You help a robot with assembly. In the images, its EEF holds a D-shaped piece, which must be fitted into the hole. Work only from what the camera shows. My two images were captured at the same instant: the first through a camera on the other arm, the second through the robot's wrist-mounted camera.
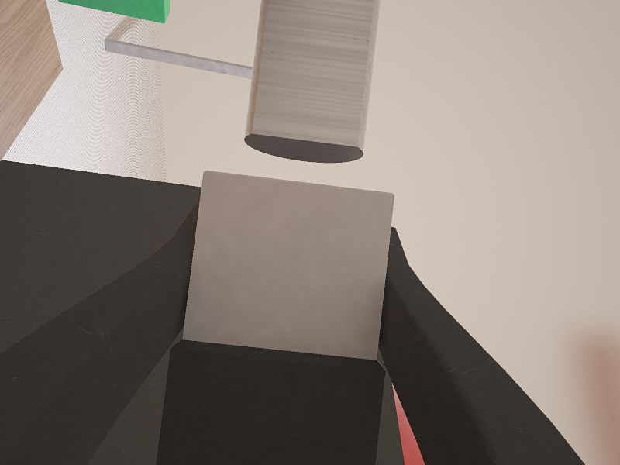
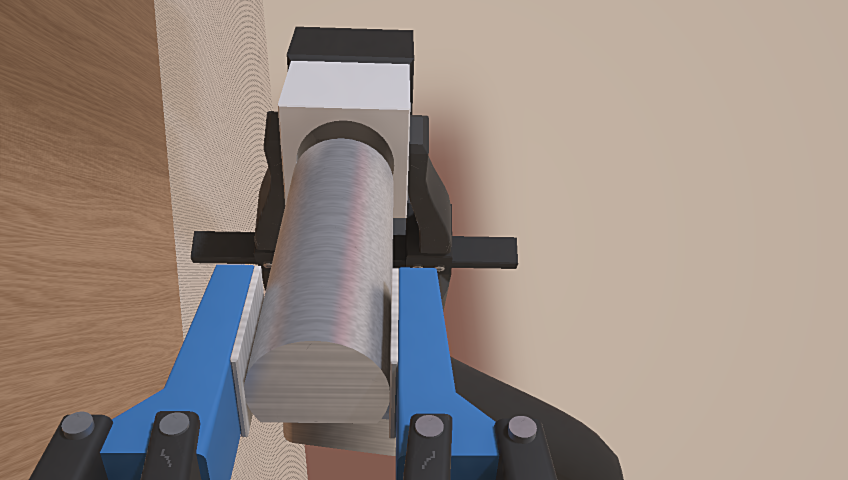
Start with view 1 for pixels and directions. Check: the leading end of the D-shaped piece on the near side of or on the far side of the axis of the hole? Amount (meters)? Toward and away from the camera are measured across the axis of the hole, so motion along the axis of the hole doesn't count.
0.000 m

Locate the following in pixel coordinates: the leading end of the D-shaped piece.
(303, 149)

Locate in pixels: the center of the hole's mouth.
(298, 193)

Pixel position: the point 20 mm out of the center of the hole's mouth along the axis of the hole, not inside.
(308, 108)

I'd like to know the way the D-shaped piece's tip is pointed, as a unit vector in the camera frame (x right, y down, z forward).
[-0.12, 0.99, -0.03]

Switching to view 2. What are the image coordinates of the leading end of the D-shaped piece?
(343, 183)

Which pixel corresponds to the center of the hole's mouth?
(345, 164)

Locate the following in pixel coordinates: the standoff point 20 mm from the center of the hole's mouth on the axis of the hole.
(340, 202)

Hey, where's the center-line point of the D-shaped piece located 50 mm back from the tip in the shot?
(328, 300)

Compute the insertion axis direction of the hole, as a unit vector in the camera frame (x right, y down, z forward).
[-0.02, -0.57, 0.82]

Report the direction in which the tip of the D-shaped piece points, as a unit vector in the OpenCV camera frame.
[-0.02, -0.57, 0.82]

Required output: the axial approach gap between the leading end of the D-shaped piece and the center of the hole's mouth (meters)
0.010 m

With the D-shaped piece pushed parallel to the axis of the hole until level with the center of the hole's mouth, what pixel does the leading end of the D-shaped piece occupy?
(345, 164)

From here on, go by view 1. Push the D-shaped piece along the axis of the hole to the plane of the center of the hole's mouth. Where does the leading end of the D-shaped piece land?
(298, 193)
